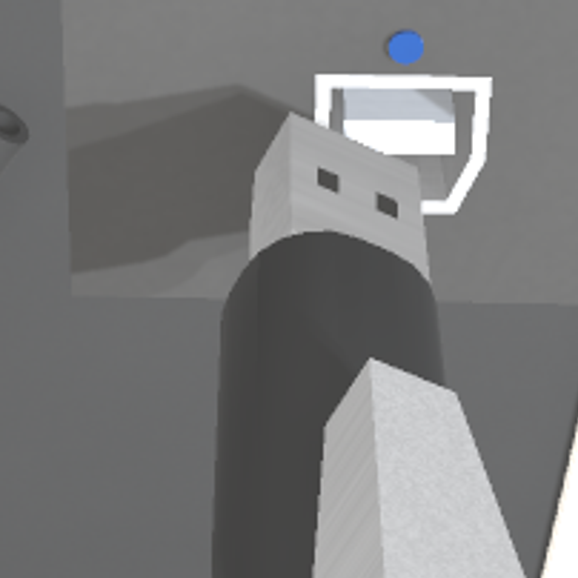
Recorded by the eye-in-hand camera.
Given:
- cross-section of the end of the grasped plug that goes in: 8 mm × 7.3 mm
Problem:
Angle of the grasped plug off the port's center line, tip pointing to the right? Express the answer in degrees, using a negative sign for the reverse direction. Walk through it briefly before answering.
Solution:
Tip at (324, 186)
20 mm back along its center line: (332, 411)
If it were straight, that would be at (332, 411)
The difference has a component of 0.0 px to the right
At about 20.79 px/mm, that's 0.0 / 20.79 = 0.0 mm
Its rear end leans asin(0.0 / 20) = 0° that way
Final answer: 0
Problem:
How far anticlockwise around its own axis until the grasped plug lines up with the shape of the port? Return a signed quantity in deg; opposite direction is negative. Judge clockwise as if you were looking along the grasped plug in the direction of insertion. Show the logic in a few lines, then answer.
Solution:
Across its tip, its midline runs from (260, 159) to (386, 213)
Matched to the port, that would run from (253, 185) to (395, 188)
So it's rolled about 26° clockwise
Final answer: 26
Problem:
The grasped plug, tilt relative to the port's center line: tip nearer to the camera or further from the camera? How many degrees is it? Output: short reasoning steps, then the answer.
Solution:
If it were straight, the grasped plug would be seen about 33° from end-on
It's seen about 33° from end-on
Its rear end leans 33 - 33 = 0°
Final answer: 0 degrees
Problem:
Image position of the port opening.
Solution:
(400, 145)
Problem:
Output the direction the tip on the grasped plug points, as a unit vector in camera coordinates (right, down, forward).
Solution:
[0.00, -0.49, 0.87]
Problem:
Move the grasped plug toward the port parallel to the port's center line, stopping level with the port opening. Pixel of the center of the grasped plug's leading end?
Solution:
(323, 151)
